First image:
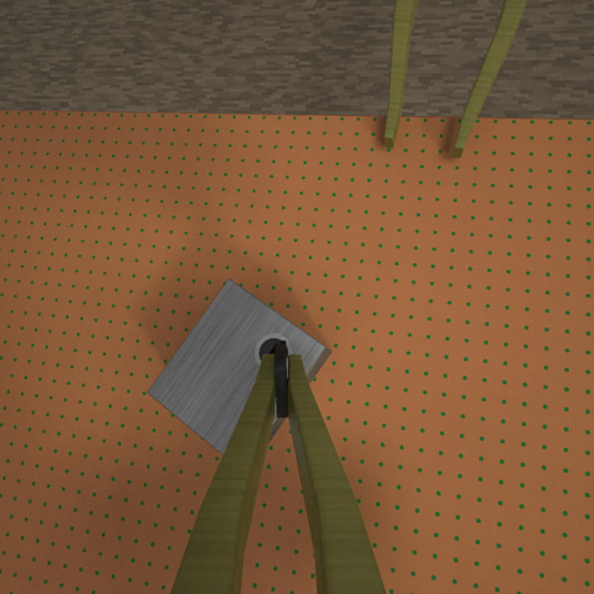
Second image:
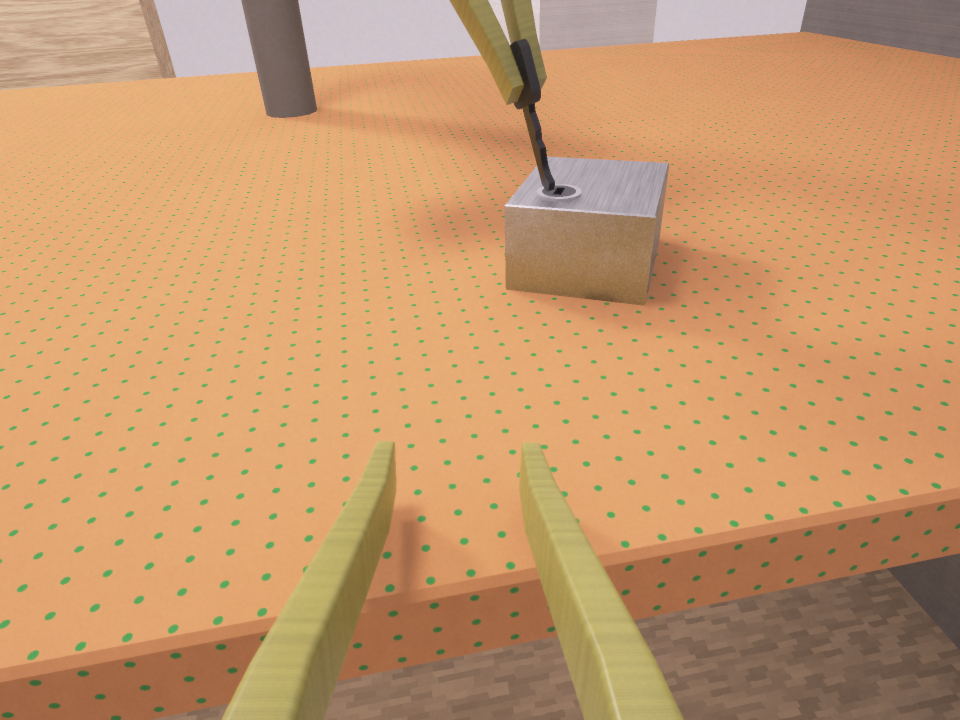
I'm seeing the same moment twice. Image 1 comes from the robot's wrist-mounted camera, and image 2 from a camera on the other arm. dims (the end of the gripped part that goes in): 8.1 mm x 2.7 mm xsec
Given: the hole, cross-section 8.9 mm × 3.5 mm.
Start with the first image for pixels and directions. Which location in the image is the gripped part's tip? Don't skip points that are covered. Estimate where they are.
[283, 347]

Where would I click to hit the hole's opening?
[273, 352]

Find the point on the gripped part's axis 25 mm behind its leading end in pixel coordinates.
[282, 363]

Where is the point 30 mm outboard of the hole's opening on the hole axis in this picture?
[258, 349]

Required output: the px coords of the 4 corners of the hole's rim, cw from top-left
[276, 343], [281, 347], [271, 362], [265, 358]

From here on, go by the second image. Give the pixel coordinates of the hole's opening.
[559, 191]

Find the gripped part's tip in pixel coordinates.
[550, 190]

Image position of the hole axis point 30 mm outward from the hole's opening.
[561, 115]

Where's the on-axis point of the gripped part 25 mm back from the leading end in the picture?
[534, 128]

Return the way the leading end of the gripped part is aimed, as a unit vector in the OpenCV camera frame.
[0.29, 0.91, 0.29]

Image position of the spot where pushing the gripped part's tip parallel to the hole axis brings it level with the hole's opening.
[550, 194]

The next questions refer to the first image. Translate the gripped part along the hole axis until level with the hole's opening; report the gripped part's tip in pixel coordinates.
[284, 347]

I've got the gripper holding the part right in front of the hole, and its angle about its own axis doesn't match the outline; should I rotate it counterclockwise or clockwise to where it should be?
Rotate it 37° clockwise.

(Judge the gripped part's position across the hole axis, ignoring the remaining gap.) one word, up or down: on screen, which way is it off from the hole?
up

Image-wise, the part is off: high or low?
High

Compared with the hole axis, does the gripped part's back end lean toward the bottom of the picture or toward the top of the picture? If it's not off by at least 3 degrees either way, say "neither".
Down

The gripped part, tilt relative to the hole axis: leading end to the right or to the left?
Left

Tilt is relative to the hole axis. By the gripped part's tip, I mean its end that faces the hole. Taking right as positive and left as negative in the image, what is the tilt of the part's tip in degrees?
-9°

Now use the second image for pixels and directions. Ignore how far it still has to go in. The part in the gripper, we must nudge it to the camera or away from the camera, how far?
Away from the camera, 4 mm.

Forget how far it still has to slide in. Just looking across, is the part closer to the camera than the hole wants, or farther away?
closer
